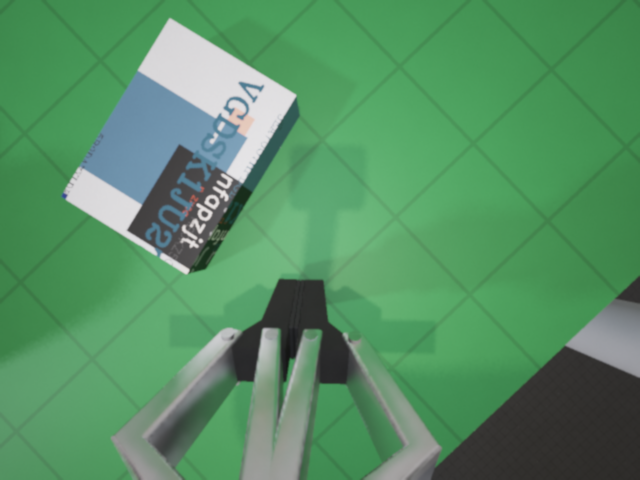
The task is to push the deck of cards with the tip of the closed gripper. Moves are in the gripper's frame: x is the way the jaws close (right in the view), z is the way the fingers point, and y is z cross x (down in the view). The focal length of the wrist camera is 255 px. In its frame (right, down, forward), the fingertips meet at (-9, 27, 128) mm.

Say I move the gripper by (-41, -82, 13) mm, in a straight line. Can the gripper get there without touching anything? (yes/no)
no

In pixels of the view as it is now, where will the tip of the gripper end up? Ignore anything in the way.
(203, 110)
